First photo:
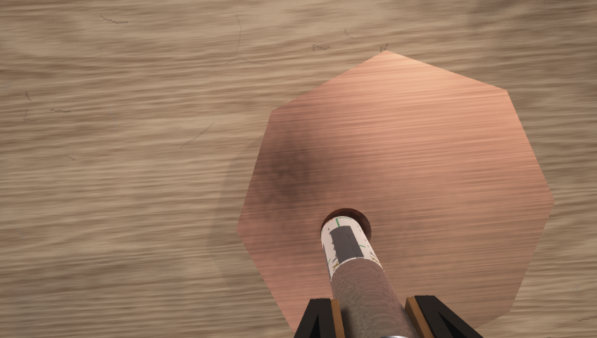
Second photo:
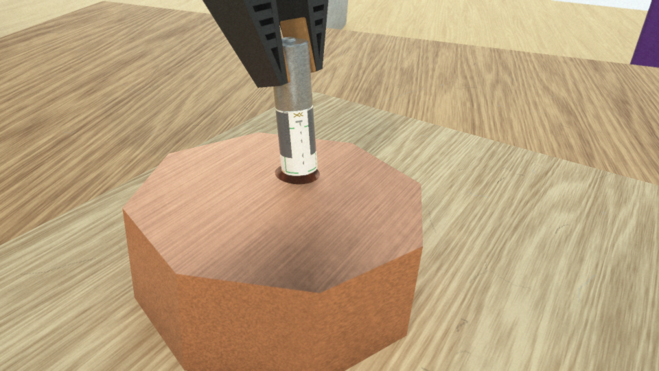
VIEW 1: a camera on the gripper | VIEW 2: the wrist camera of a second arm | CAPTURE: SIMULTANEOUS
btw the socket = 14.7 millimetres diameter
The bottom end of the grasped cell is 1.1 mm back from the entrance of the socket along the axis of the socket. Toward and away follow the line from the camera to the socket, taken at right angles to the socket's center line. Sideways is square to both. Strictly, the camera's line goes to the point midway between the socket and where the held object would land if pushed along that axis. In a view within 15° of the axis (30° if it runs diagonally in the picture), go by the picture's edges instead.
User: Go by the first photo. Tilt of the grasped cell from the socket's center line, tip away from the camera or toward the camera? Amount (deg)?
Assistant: Toward, 8°
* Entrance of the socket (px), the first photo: (345,232)
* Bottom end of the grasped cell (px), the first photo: (341,235)
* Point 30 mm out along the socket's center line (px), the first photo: (367,273)
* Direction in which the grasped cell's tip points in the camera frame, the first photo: [-0.02, -0.24, 0.97]
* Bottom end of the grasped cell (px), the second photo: (299,168)
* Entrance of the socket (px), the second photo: (297,173)
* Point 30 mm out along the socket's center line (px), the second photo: (300,101)
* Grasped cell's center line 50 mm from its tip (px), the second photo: (288,41)
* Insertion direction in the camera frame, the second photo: [-0.07, 0.87, 0.50]
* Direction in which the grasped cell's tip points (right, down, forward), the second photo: [0.05, 0.90, 0.44]
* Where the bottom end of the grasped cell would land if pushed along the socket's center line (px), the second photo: (299,171)
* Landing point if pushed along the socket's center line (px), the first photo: (340,233)

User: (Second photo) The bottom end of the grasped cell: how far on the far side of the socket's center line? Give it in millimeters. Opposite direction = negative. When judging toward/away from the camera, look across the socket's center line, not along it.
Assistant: 1.6

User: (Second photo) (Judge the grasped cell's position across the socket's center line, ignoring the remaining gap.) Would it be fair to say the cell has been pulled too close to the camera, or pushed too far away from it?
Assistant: pushed
